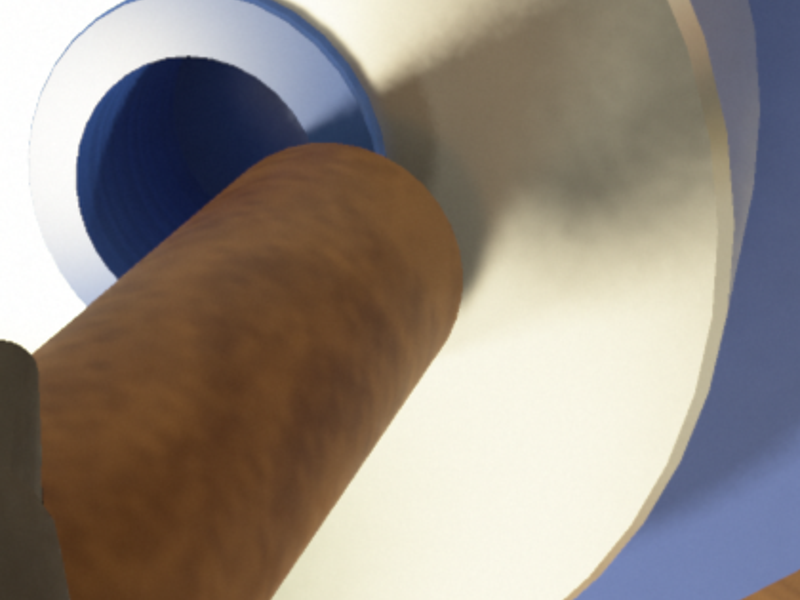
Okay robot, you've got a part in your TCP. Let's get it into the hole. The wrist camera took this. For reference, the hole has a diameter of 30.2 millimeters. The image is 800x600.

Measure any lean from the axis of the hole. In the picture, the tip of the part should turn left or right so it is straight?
left
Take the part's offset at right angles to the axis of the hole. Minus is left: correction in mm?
-17.6 mm
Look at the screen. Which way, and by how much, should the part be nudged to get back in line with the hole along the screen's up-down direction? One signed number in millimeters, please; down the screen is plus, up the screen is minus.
-4.7 mm
